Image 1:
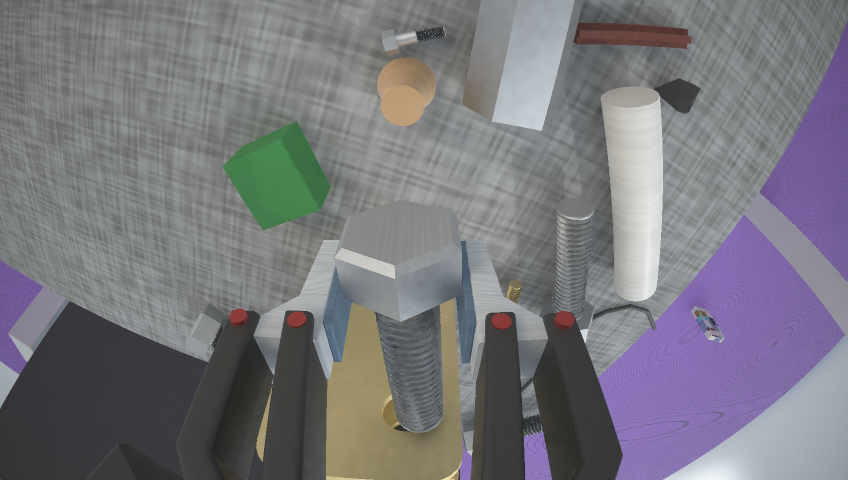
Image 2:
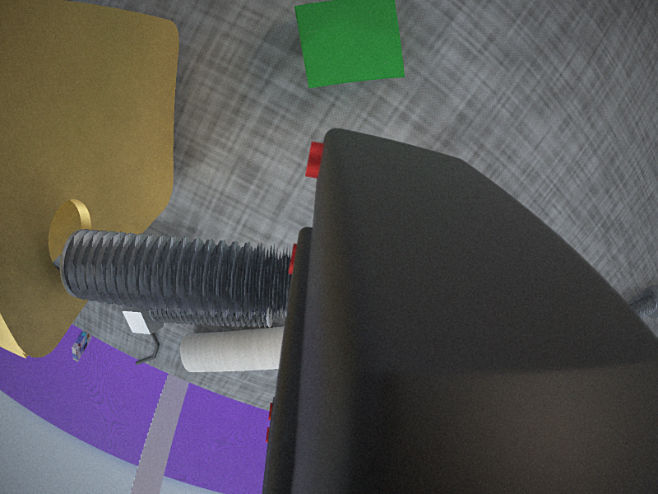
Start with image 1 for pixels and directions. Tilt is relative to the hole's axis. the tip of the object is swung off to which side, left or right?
right

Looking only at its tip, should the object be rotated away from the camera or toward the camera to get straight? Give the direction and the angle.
Away from the camera, 3°

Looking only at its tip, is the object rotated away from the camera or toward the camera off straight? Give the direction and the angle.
Toward the camera, 3°

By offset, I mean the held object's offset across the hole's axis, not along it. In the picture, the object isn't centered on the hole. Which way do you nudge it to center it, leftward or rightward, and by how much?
Leftward, 5.6 mm

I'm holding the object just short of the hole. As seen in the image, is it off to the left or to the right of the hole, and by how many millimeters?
To the right, 5.6 mm

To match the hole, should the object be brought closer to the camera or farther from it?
Farther

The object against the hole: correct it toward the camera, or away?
away

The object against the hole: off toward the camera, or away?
toward the camera
